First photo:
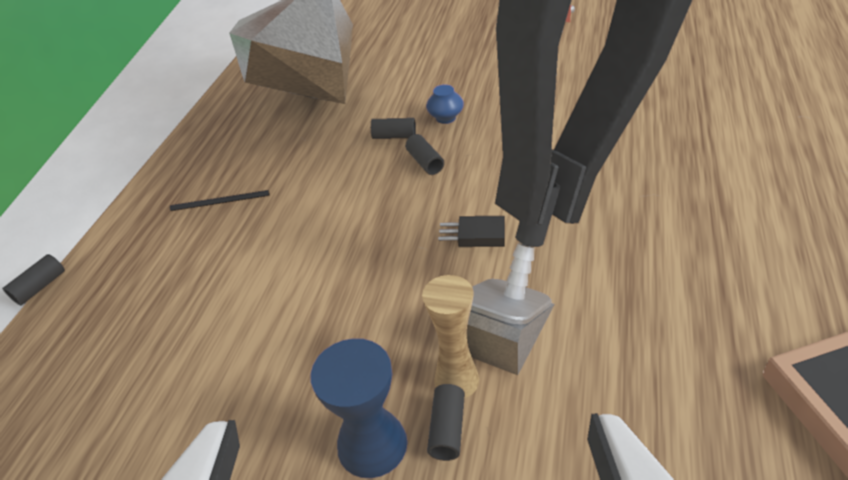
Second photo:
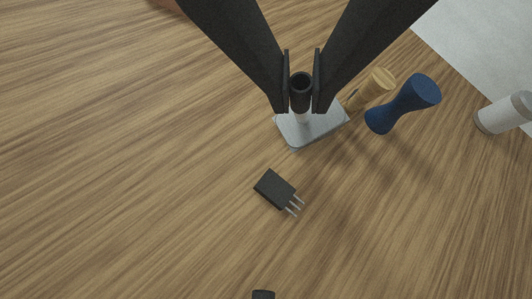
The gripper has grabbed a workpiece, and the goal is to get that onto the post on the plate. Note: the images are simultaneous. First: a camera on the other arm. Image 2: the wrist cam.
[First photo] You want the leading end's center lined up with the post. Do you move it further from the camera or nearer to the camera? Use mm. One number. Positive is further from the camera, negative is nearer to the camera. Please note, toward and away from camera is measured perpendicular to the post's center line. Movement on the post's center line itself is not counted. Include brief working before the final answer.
The first photo: leading end at (529, 240), post at (526, 245)
The second photo: leading end at (300, 105), post at (299, 108)
Let g be the gap along the axis, d the offset away from the first photo's camera, and s the offset to the right in the first photo
s ≈ 0.8 mm
In the first photo it looks 2.1 mm out along the axis: 0.98 g + 0.21 d = 2.1
In the second photo it looks 0.8 mm across the axis (right is positive): -0.86 d - 0.52 s = 0.8
Solving: g = 2.4 mm, d = -1.4 mm
Answer: +1.4
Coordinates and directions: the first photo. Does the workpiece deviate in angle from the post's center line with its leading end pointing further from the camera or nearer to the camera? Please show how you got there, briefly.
If it were straight, the workpiece would be seen about 78° from end-on
It's seen about 69° from end-on
Its rear end leans 78 - 69 = 9° nearer to the camera, so its leading end points further from the camera
Answer: Further
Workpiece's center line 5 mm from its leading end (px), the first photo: (532, 229)
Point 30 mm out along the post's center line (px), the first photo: (543, 174)
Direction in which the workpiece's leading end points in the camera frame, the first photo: [-0.19, 0.90, 0.39]
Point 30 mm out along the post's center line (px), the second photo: (294, 90)
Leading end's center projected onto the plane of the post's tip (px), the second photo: (300, 106)
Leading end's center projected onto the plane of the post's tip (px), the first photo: (527, 246)
